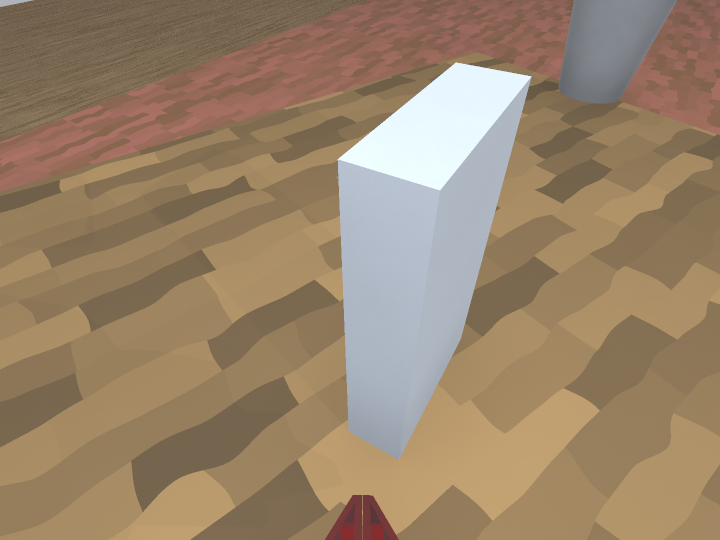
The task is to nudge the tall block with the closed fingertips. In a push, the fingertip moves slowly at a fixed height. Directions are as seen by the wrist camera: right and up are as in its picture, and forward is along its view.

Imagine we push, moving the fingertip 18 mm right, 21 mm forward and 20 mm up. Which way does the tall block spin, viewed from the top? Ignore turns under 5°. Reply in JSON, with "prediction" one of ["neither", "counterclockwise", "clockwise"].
{"prediction": "counterclockwise"}

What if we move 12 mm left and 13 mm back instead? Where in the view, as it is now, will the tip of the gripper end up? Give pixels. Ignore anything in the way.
(318, 529)

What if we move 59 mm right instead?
(559, 503)

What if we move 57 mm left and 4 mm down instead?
(172, 517)

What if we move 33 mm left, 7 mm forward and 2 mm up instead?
(258, 484)
